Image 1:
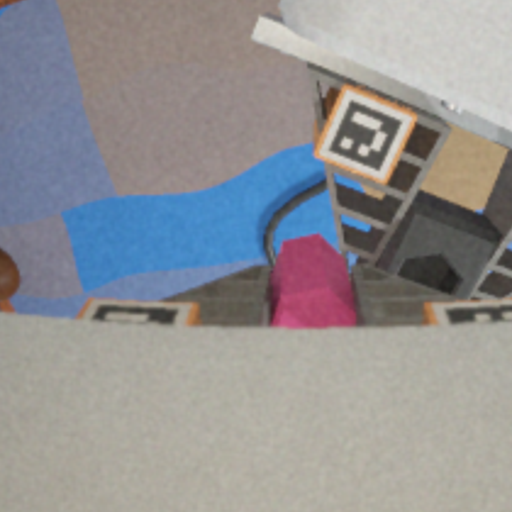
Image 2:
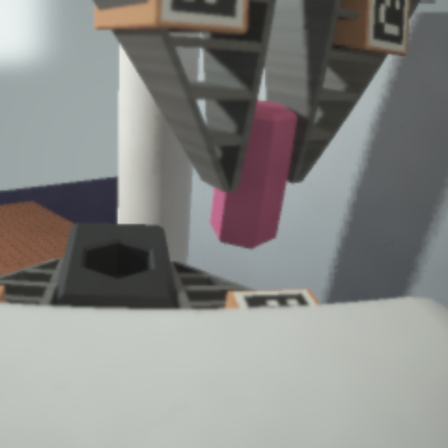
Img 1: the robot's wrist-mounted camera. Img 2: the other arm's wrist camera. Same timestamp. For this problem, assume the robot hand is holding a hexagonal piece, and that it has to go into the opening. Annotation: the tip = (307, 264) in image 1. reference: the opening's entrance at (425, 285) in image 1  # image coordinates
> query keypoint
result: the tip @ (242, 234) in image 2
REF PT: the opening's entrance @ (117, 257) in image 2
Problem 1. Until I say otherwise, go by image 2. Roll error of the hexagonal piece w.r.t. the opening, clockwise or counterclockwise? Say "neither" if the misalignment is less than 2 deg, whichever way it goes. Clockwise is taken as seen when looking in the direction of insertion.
Counterclockwise

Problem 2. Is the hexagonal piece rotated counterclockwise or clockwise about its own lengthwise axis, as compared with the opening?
Counterclockwise

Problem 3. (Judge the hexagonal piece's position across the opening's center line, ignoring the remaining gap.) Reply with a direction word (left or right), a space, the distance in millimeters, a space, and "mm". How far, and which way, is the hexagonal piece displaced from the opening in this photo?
right 29 mm

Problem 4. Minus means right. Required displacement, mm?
29 mm

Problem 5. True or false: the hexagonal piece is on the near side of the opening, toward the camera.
False

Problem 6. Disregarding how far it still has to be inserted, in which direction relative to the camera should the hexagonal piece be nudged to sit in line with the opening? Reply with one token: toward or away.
toward

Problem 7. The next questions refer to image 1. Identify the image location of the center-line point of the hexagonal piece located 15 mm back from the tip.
(310, 291)

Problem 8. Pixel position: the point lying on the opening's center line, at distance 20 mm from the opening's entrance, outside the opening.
(443, 327)

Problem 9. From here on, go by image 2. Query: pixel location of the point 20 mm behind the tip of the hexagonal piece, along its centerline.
(254, 155)

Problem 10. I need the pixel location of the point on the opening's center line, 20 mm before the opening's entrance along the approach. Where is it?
(120, 175)

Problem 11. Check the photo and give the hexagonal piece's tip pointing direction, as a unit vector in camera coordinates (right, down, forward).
[-0.04, 0.93, 0.36]

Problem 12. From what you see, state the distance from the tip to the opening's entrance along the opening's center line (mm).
5

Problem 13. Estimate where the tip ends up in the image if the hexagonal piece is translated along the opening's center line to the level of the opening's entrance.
(239, 252)

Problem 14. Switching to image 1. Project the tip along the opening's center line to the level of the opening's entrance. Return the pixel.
(307, 255)
